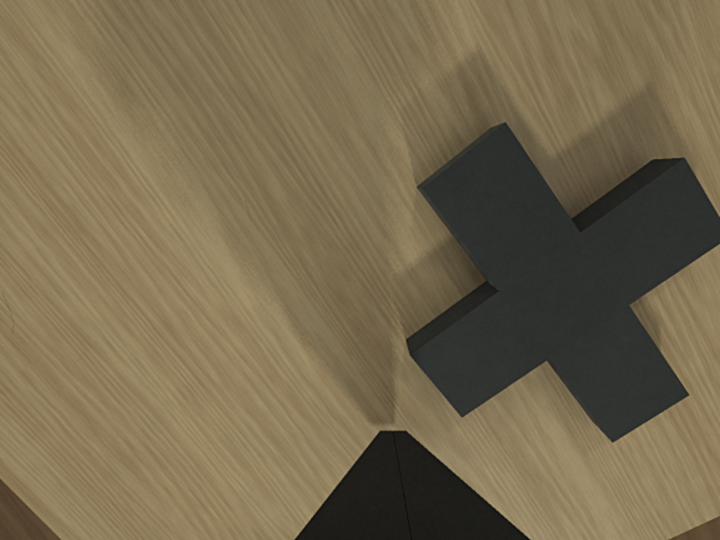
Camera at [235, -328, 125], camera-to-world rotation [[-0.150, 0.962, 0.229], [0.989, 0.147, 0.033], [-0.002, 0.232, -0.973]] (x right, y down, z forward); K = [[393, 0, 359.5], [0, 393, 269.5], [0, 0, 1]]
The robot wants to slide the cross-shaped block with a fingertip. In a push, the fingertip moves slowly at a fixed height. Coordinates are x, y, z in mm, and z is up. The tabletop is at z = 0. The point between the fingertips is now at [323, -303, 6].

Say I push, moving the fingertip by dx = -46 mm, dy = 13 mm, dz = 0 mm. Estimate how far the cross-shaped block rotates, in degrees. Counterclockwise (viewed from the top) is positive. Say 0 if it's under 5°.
-16

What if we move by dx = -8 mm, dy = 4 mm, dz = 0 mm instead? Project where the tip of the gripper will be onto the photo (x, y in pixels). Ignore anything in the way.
[408, 428]

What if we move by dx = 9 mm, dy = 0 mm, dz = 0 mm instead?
[387, 468]

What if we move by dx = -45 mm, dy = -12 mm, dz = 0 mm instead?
[378, 318]

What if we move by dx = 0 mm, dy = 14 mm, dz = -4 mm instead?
[430, 444]

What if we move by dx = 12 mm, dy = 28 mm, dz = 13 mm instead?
[473, 514]

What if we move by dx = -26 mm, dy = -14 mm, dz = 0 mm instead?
[363, 371]
